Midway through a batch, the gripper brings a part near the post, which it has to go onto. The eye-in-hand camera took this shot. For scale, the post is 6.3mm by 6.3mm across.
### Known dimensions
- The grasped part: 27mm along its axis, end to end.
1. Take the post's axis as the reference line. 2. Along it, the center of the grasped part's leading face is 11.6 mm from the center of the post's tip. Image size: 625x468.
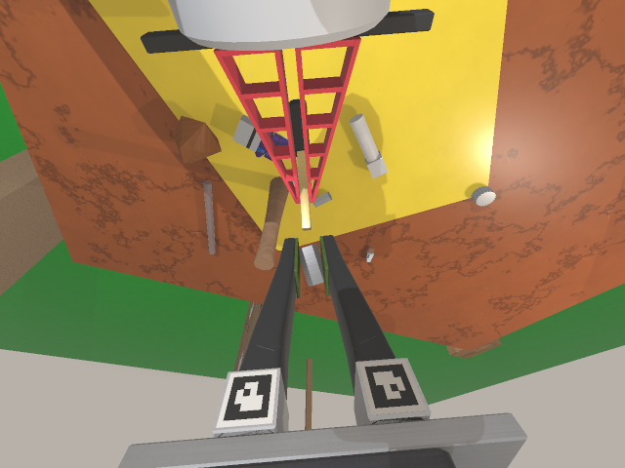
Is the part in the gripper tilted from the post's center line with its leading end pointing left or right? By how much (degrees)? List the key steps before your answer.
Leading end at (306, 246)
20 mm back along its center line: (315, 273)
If it were straight, that would be at (308, 275)
The difference has a component of 6.7 px right
At about 1.43 px/mm, that's 6.7 / 1.43 = 4.7 mm
Its tail end leans asin(4.7 / 20) = 14° that way, so its leading end points left
Final answer: 14° left

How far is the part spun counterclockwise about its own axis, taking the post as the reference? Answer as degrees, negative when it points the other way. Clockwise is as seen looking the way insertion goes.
-4

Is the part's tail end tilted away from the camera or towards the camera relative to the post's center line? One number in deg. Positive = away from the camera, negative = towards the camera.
7

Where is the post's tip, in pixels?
(306, 229)

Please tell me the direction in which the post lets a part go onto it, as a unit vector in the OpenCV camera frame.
[-0.07, -0.97, 0.23]

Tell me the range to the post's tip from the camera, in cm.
16.8 cm

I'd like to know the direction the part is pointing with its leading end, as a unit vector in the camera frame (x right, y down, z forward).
[-0.30, -0.95, 0.10]

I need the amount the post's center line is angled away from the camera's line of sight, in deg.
76

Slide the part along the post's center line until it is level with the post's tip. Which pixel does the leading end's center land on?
(305, 231)
